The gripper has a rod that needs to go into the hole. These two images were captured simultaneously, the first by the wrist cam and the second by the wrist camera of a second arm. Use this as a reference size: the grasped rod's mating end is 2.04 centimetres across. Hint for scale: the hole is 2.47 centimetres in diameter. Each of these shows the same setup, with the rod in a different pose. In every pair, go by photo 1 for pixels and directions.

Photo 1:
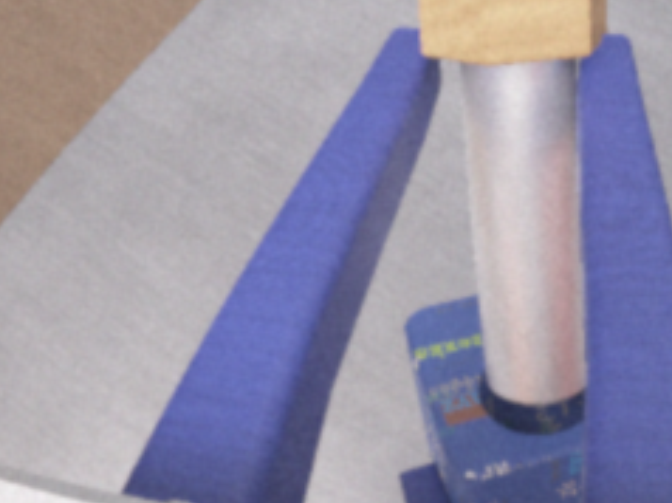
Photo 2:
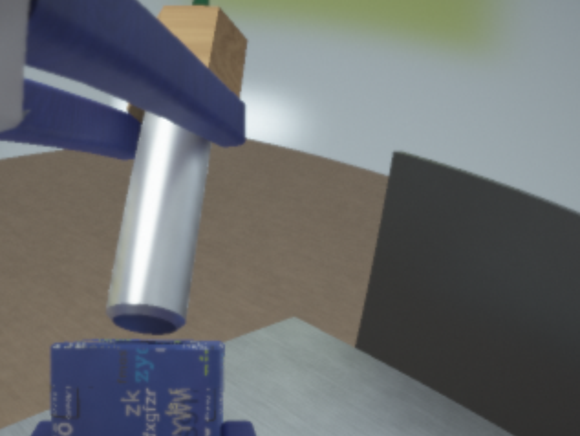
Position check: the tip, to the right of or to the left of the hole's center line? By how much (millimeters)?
right, 0.2 mm

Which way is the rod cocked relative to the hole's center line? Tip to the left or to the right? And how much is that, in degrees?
right, 1 degree

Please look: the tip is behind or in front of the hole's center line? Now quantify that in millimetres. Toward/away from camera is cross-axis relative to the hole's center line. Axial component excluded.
in front, 2.6 mm

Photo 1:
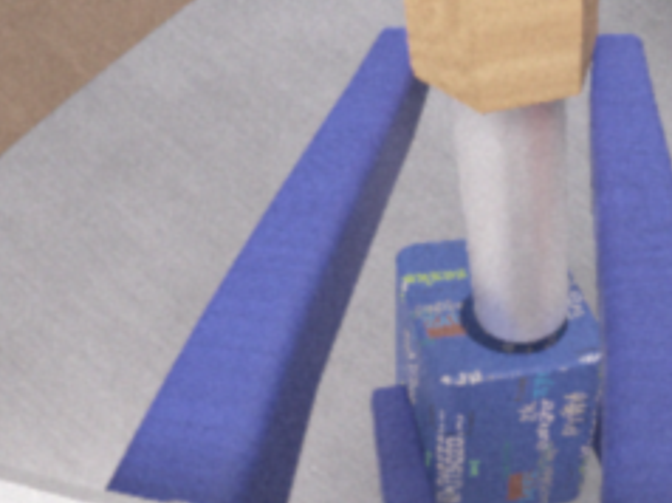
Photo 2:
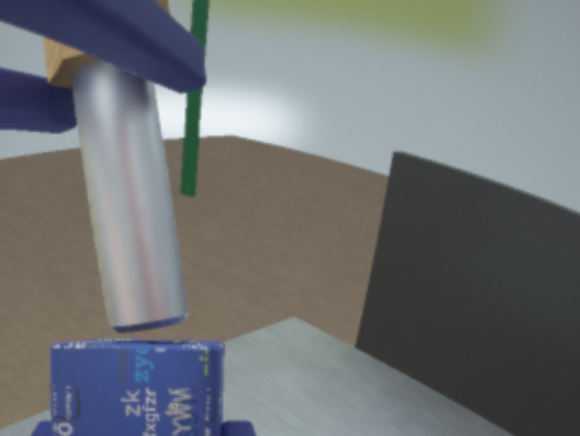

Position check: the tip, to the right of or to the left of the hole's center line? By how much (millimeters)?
right, 1.8 mm

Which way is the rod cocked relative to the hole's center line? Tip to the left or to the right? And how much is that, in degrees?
right, 7 degrees

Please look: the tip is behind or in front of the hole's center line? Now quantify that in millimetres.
in front, 2.2 mm

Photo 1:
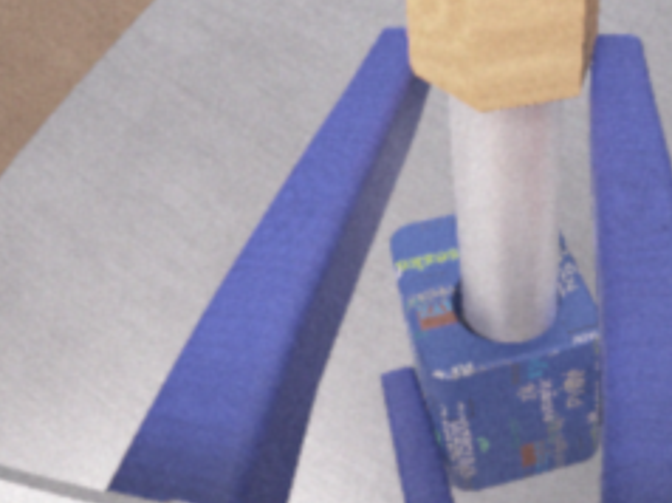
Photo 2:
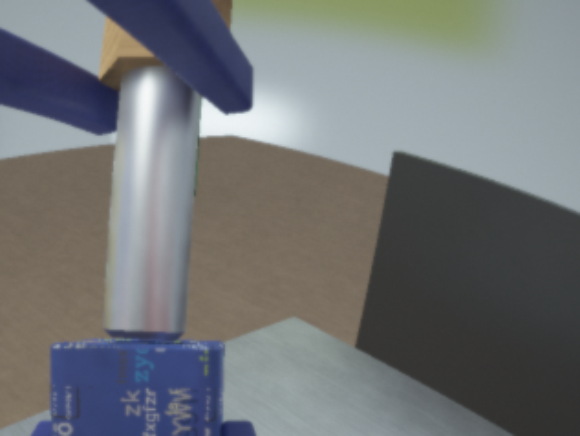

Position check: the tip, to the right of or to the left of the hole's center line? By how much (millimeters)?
right, 0.9 mm

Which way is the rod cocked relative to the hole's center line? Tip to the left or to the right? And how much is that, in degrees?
left, 2 degrees

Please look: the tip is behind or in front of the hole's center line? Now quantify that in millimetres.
in front, 5.0 mm

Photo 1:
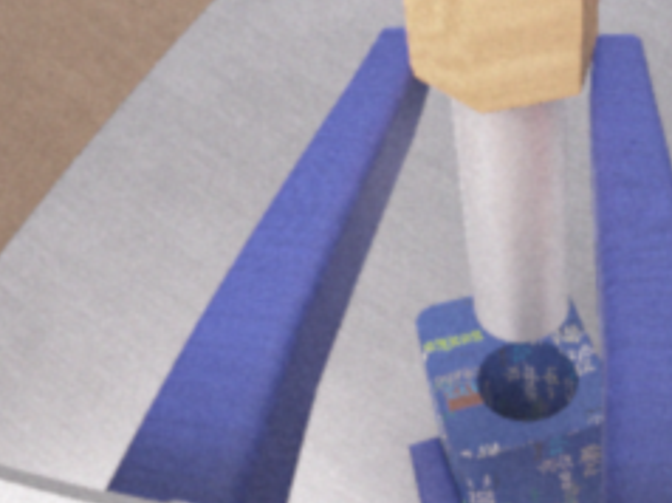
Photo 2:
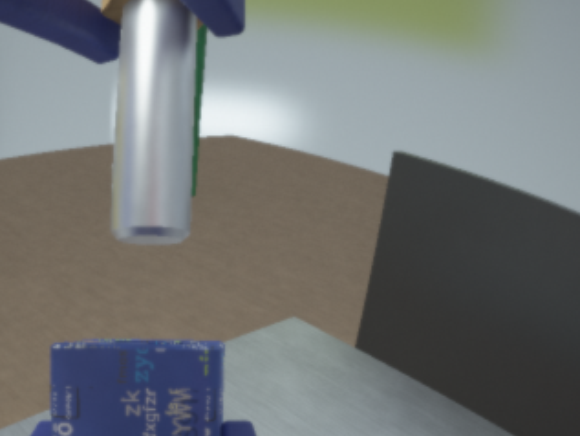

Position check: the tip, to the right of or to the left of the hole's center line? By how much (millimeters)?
0.0 mm

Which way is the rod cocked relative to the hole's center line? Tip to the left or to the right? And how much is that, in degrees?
0 degrees

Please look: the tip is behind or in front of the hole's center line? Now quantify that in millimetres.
0.0 mm

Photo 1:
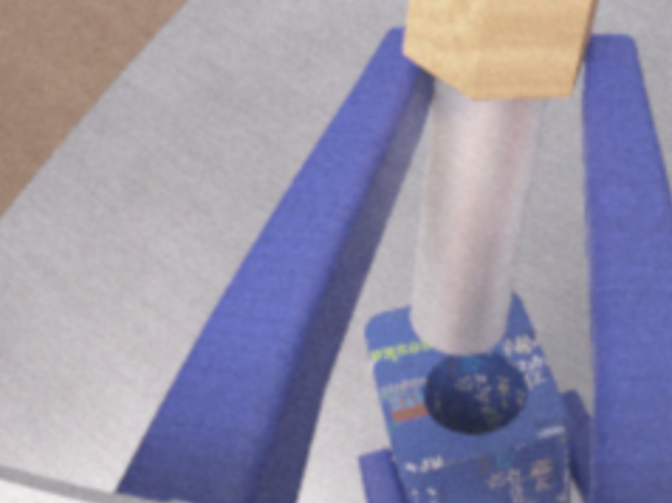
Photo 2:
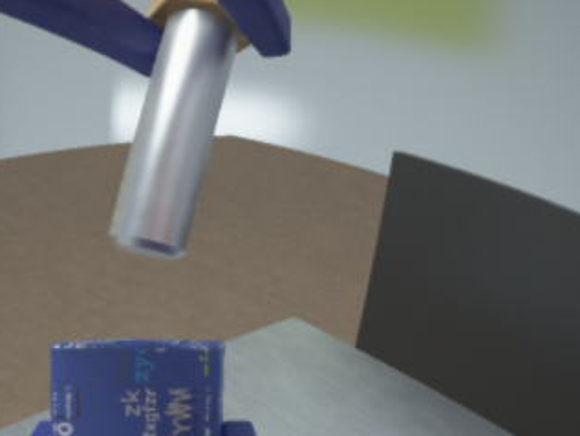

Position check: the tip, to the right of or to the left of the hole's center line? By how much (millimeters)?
left, 1.7 mm

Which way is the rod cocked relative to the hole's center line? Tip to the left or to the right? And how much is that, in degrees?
left, 11 degrees

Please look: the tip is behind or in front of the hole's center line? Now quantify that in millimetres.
behind, 1.3 mm

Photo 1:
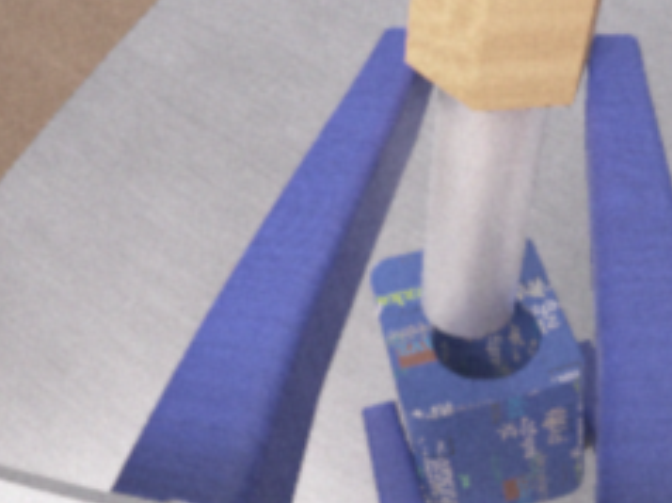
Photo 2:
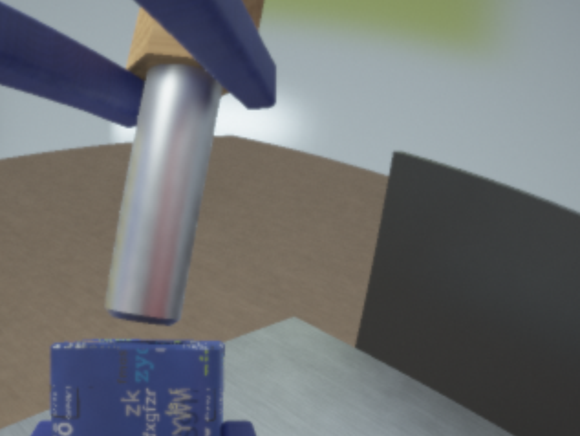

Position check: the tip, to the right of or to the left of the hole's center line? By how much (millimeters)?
left, 3.4 mm

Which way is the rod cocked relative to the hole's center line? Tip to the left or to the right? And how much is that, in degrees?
left, 9 degrees

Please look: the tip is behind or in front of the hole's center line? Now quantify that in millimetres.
behind, 4.4 mm
